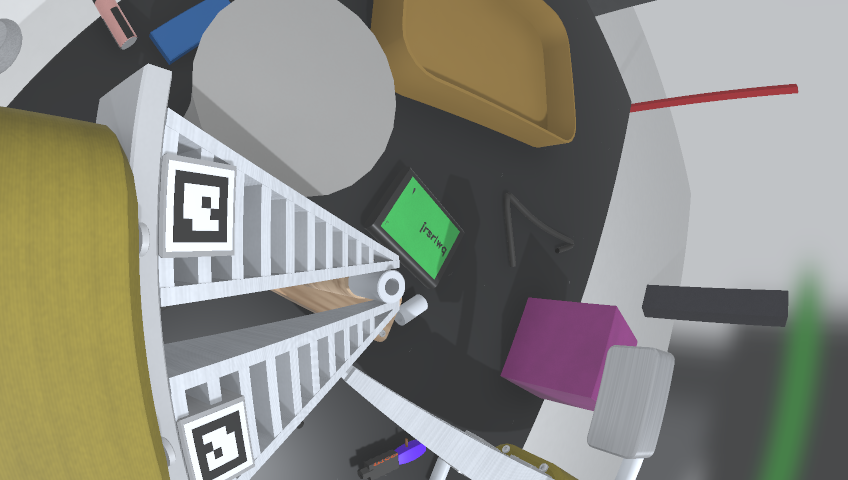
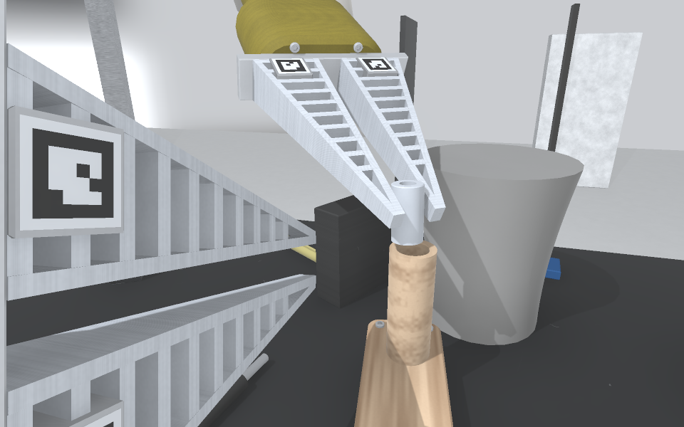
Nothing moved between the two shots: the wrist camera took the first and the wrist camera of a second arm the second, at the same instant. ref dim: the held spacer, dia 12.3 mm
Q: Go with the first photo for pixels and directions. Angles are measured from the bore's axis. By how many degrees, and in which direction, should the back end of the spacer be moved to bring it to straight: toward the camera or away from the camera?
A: 3°, away from the camera
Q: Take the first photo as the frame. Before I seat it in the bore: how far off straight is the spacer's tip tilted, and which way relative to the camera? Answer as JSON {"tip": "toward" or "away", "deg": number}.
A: {"tip": "away", "deg": 3}
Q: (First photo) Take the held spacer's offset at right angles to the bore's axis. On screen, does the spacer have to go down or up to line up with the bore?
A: Up
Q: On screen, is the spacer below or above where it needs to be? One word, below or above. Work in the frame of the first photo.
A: below
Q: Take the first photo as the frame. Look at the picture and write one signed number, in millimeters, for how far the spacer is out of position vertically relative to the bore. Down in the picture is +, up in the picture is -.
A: +2 mm
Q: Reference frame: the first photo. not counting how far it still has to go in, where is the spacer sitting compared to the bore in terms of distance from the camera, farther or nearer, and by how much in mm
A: nearer, 2 mm
